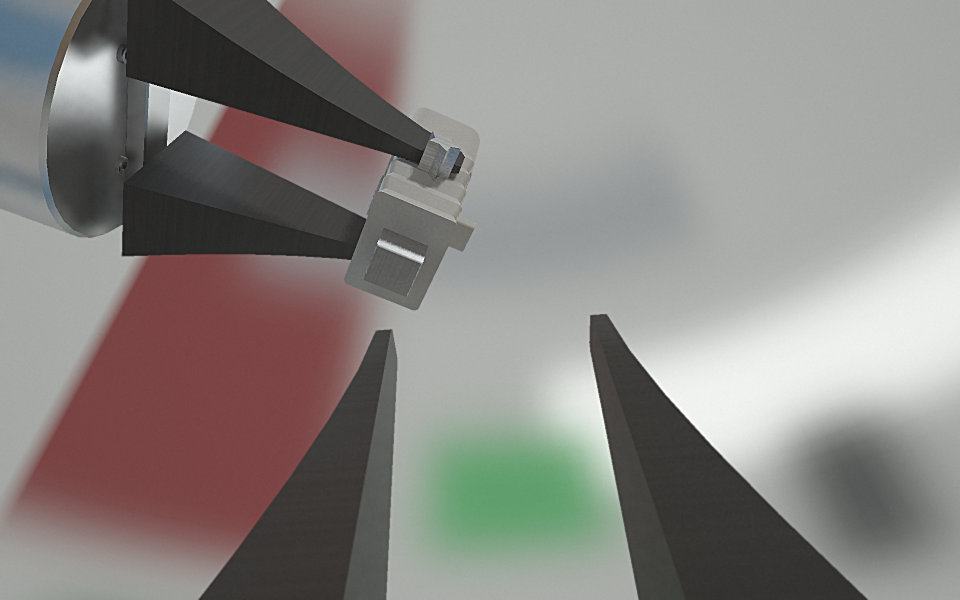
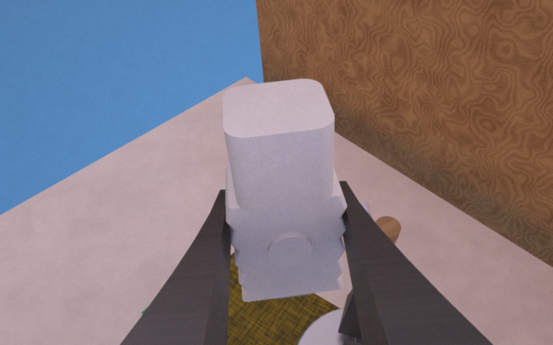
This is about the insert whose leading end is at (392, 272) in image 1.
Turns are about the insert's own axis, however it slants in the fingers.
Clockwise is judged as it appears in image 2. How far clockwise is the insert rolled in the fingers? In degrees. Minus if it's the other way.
-4
